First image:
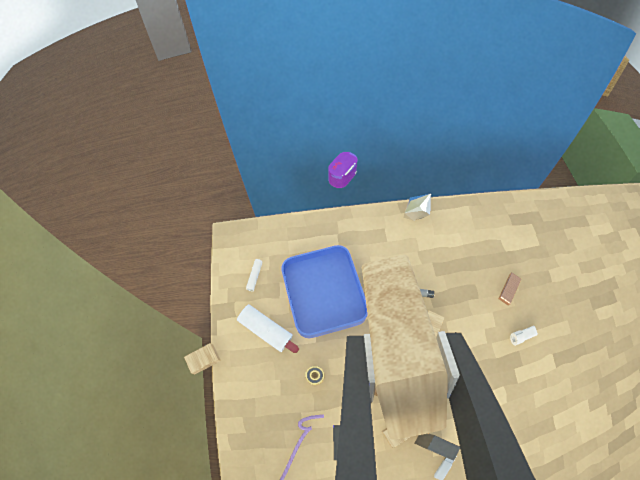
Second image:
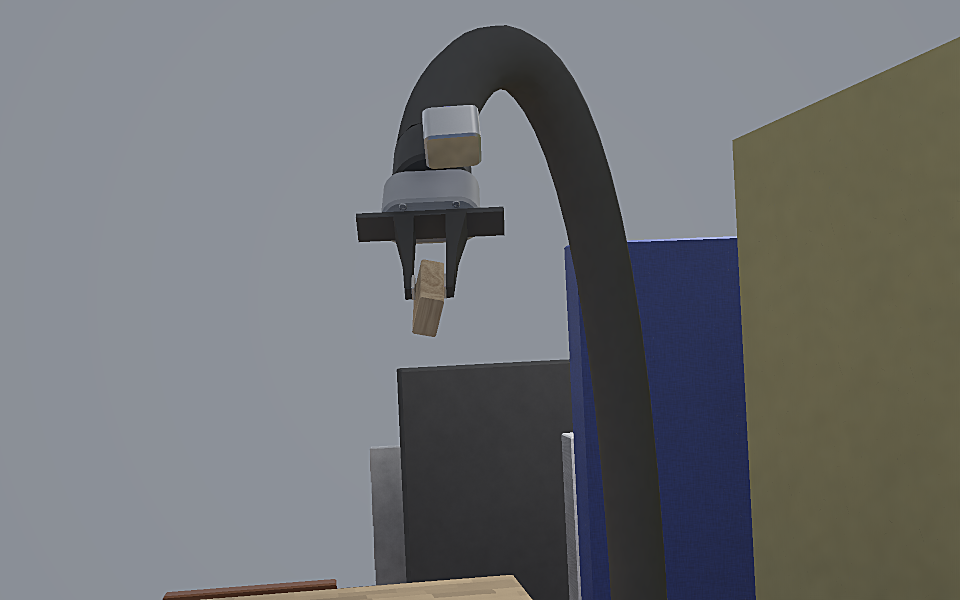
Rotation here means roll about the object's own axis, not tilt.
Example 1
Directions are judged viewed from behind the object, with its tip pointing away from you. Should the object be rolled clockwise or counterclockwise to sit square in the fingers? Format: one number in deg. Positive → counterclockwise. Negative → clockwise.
-15
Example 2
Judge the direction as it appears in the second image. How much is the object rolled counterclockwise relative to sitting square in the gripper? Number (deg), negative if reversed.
-15
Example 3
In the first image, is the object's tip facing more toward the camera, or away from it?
Away
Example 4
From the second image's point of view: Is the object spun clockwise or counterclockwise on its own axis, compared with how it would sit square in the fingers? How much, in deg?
Clockwise, 15°
